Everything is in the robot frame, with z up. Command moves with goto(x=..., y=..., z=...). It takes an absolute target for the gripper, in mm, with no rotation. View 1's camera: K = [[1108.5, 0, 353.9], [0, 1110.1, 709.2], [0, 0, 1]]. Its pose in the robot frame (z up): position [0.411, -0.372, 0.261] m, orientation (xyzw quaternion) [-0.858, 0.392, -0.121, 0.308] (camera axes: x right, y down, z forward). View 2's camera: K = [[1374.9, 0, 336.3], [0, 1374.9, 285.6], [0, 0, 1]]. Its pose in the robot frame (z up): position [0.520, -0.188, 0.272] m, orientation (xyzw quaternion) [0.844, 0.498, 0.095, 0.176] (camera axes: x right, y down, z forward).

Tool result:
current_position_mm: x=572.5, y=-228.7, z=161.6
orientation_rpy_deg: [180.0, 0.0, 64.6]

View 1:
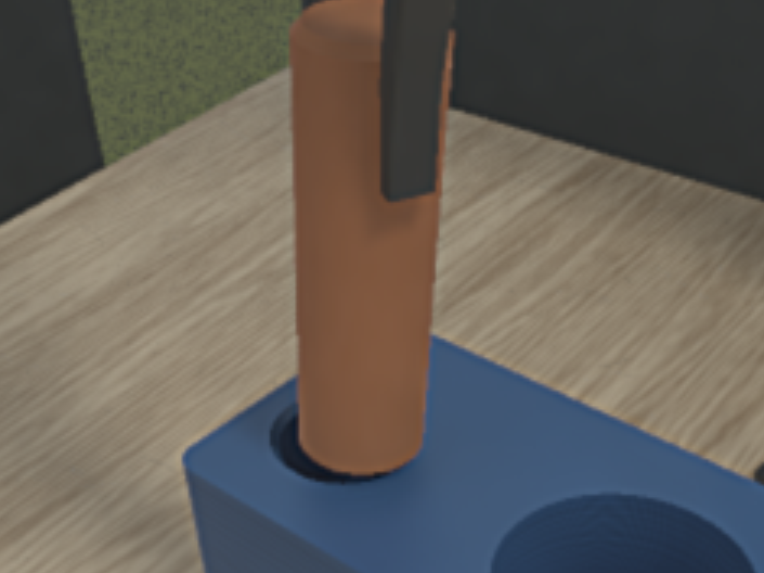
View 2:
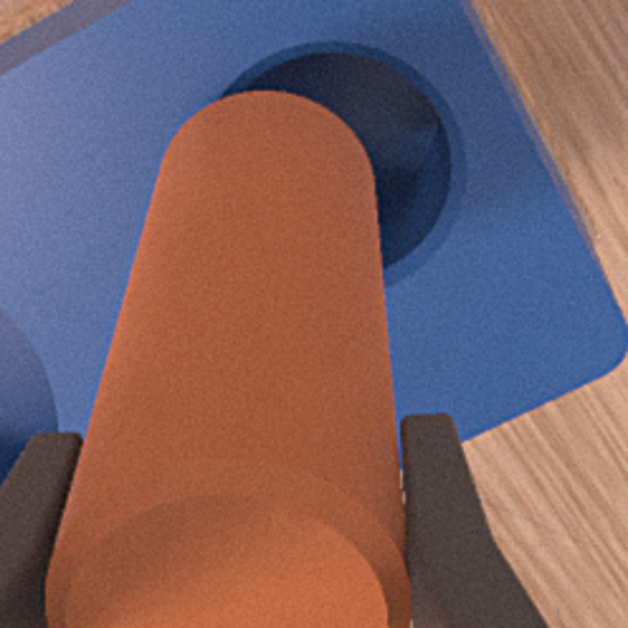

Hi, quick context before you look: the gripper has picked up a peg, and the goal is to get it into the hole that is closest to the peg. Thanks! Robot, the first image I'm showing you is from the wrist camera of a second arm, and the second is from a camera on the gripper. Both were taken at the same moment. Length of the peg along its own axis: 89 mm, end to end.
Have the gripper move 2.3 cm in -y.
goto(x=572.5, y=-251.7, z=161.6)
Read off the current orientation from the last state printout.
[180.0, 0.0, 64.6]
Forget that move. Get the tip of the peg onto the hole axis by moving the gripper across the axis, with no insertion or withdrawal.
goto(x=576.0, y=-220.7, z=161.6)
